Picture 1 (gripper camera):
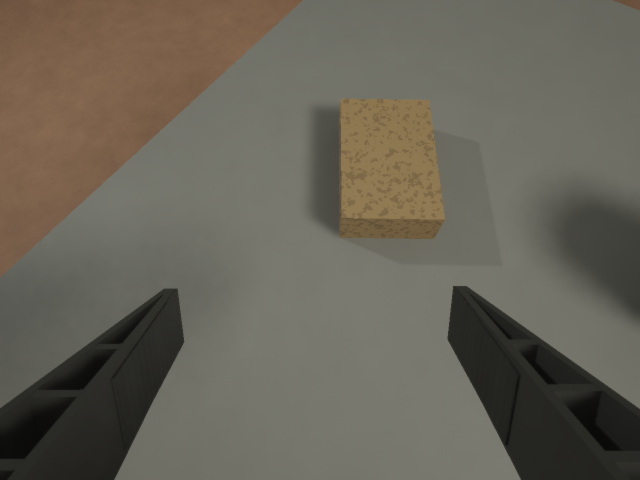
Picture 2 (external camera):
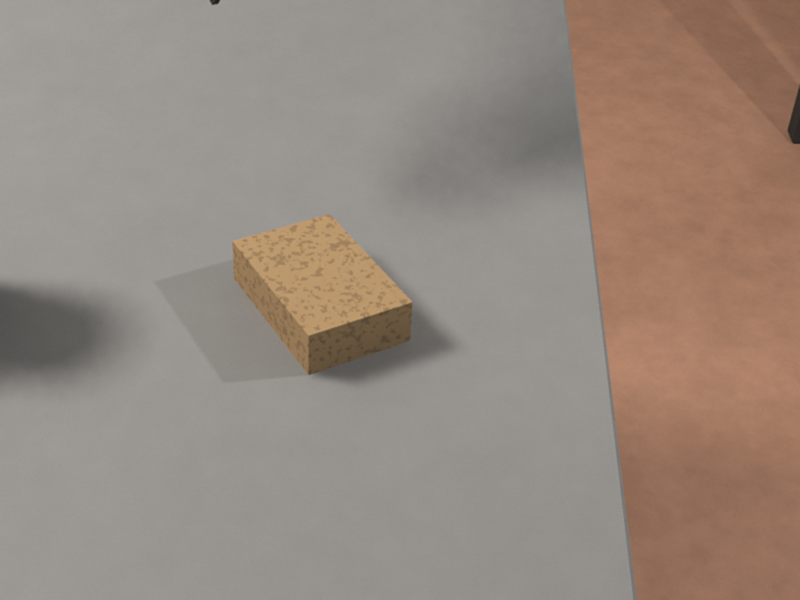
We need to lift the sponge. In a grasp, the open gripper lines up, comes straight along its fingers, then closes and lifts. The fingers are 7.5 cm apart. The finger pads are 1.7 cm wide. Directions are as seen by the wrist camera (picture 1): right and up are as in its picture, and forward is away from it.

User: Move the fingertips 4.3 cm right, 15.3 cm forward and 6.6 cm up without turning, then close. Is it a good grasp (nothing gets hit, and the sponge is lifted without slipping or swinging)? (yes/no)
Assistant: yes
